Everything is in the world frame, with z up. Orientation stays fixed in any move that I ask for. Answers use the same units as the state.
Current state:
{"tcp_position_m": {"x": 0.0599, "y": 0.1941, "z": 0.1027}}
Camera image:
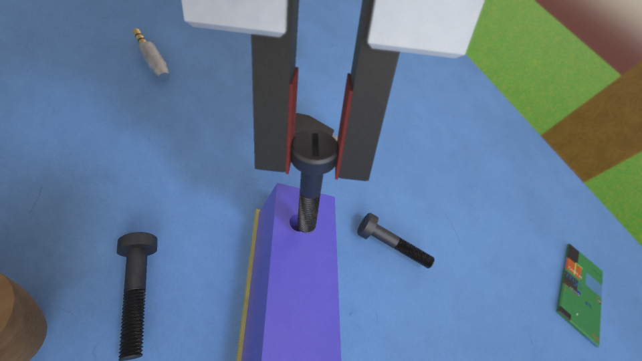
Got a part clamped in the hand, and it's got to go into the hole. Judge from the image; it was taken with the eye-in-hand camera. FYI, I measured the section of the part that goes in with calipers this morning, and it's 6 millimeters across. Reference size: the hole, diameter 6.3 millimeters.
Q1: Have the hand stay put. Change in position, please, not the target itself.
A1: {"x": 0.0000, "y": 0.0000, "z": 0.0000}
